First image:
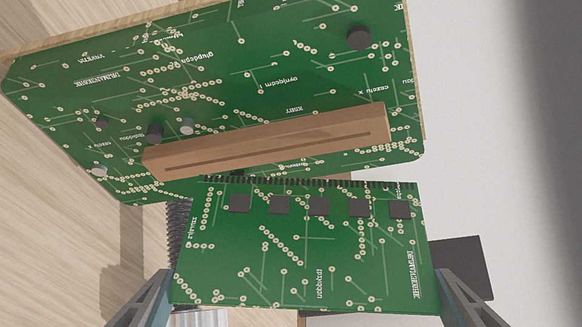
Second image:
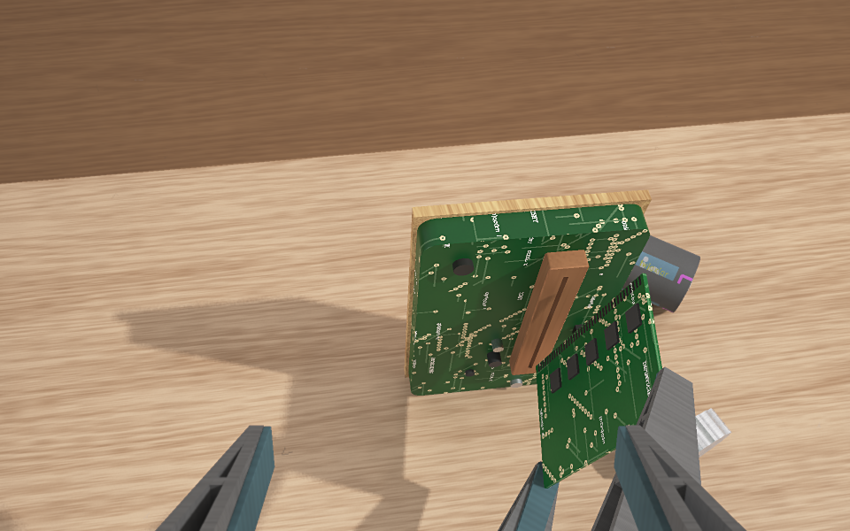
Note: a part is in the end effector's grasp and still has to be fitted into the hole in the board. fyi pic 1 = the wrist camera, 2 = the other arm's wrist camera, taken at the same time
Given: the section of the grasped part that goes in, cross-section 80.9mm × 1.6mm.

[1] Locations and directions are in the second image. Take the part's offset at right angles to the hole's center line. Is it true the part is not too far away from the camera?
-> Yes
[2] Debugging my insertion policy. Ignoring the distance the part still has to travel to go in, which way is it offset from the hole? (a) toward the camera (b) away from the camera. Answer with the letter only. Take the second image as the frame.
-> a
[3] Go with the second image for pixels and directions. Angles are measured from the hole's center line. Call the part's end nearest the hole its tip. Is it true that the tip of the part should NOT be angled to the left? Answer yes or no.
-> no
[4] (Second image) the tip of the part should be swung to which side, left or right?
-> left
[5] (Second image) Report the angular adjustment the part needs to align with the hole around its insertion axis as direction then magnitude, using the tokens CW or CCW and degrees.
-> CCW 17
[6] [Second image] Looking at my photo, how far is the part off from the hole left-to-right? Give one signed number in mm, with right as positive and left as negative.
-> +15.3 mm
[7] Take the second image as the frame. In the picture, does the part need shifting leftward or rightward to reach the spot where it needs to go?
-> It needs shifting leftward.
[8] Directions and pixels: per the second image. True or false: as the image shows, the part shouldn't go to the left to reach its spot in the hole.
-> False
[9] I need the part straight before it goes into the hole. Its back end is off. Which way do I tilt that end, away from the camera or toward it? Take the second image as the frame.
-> Away from the camera.
